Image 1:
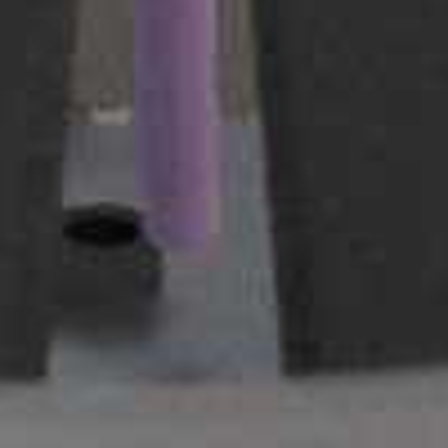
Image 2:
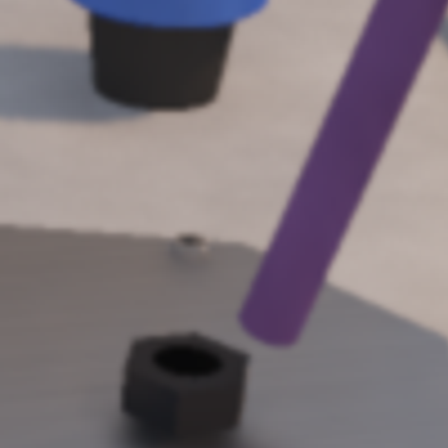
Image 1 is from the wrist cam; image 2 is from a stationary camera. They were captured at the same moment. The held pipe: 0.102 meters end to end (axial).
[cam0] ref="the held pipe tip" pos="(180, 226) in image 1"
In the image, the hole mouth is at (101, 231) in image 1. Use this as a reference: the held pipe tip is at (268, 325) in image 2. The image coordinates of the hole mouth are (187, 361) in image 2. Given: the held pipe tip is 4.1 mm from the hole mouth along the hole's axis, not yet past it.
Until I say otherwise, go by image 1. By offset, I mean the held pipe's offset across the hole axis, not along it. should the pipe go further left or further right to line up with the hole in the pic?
further left

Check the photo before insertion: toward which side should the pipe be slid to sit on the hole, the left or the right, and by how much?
The left, 9.2 mm

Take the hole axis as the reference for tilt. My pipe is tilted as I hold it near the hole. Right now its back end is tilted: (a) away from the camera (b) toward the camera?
b

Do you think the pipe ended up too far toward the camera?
Yes

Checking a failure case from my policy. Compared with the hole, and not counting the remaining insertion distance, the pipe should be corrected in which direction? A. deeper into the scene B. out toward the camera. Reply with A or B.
A
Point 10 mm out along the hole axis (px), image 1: (103, 157)
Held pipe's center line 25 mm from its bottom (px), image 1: (175, 60)
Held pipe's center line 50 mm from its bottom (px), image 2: (404, 20)
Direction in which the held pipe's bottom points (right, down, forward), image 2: [-0.24, 0.80, 0.55]
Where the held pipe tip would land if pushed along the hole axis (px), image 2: (266, 353)
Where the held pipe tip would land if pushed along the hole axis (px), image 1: (179, 256)

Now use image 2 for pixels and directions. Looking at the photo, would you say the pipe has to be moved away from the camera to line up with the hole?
No

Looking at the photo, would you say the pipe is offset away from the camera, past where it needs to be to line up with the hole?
Yes

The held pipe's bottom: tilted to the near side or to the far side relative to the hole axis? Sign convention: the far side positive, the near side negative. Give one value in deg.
11

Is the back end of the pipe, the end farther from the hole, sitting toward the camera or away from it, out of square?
Toward the camera
